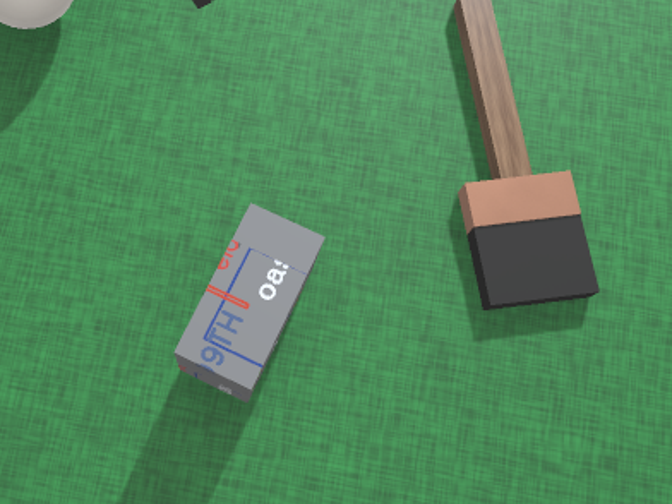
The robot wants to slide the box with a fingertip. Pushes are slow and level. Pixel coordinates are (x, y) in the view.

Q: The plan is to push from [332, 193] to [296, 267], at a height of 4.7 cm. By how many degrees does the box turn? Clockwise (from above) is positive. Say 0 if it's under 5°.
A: 11
